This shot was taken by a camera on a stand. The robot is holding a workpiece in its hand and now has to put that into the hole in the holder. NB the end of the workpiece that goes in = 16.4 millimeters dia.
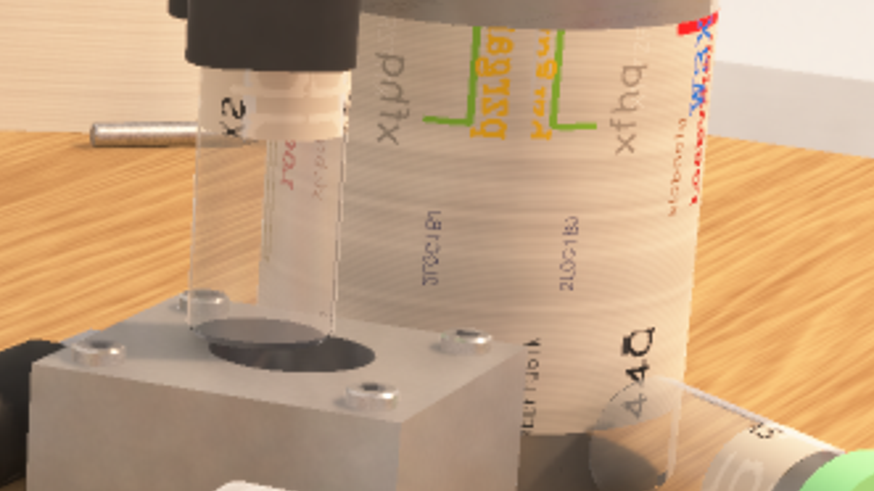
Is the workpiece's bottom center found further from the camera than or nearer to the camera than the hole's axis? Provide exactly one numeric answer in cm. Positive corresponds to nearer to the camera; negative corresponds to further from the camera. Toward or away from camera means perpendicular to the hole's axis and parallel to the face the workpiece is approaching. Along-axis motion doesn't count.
-0.25
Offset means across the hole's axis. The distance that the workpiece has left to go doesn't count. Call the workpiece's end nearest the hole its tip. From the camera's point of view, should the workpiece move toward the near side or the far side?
Toward the near side.
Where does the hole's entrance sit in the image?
[291, 351]
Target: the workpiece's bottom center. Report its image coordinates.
[259, 333]
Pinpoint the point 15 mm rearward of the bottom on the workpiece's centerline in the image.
[267, 201]
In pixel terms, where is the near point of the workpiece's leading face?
[258, 349]
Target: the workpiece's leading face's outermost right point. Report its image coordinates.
[325, 337]
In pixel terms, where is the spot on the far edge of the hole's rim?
[292, 331]
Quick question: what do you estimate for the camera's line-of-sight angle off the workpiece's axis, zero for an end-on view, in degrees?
76
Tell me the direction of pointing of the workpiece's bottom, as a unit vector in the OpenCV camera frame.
[-0.04, 0.94, 0.33]
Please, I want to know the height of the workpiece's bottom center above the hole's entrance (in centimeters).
0.12
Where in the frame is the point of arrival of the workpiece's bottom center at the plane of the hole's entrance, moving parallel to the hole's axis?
[259, 344]
